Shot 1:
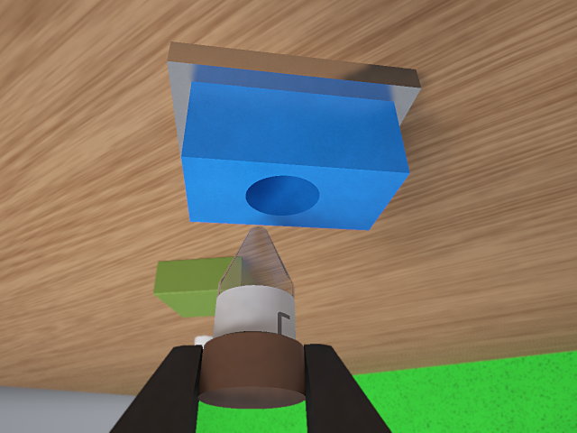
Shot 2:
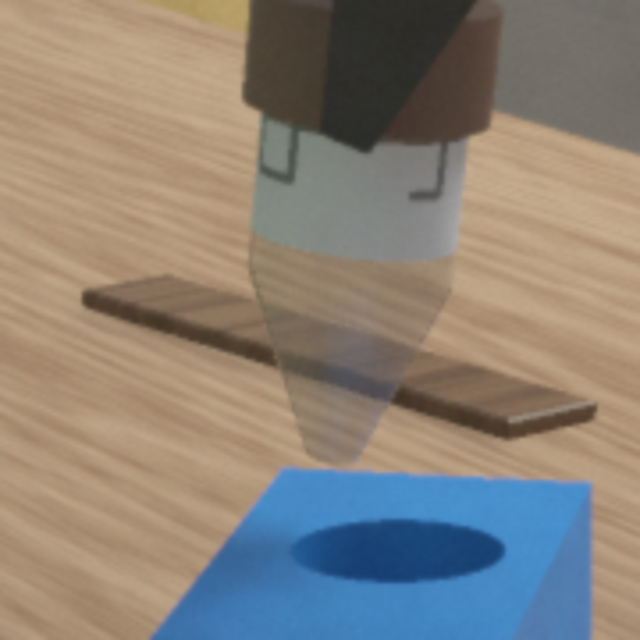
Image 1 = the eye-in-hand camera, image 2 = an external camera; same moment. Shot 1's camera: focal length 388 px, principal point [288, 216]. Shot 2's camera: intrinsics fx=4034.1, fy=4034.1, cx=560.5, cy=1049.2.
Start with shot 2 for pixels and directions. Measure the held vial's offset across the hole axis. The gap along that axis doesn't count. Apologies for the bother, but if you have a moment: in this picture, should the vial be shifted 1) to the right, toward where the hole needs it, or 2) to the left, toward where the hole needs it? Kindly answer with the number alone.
1
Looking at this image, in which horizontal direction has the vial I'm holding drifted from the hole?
To the left.
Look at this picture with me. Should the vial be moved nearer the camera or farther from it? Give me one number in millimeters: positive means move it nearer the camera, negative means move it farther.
+8.4 mm
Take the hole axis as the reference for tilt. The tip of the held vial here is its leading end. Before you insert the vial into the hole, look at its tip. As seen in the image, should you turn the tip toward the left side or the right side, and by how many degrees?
The right side, 6 degrees
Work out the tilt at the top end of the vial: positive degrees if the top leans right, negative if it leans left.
+6°
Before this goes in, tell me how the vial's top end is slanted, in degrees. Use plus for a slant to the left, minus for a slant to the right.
-6°
